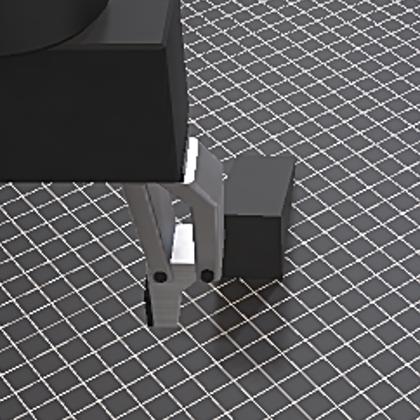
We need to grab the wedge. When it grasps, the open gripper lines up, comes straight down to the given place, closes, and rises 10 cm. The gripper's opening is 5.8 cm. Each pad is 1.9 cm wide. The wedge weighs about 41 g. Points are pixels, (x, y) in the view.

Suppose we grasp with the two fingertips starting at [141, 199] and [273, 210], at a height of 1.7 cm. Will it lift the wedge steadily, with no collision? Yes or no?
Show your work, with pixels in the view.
Way in: a finger hits the wedge at [284, 202].
Answer: No
